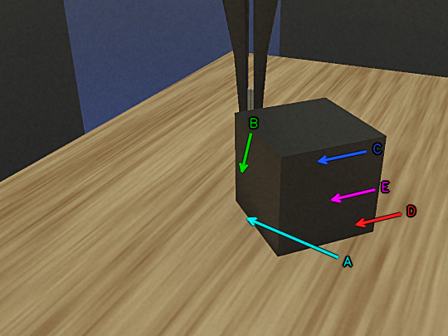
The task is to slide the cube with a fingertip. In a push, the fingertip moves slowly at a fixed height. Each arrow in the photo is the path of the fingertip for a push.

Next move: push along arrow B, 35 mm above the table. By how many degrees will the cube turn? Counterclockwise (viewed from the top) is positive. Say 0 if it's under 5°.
33
